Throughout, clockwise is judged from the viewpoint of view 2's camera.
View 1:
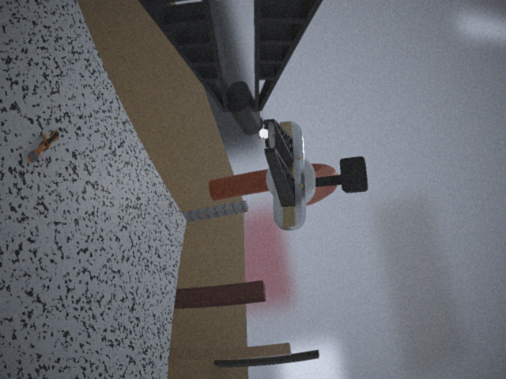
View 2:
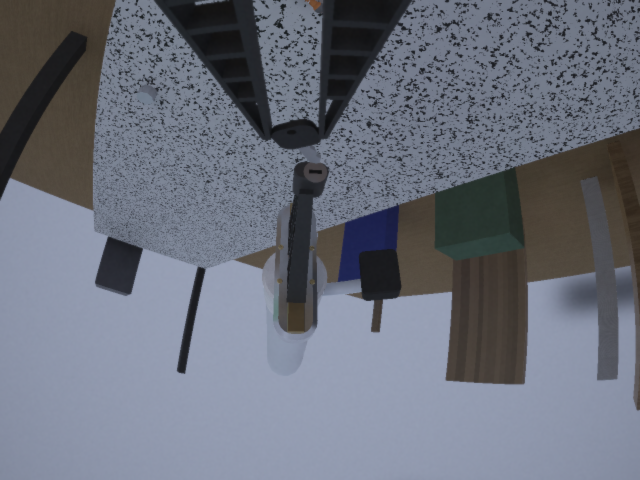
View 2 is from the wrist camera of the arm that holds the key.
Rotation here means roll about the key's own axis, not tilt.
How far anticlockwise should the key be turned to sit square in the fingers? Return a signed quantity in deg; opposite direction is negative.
-3.8
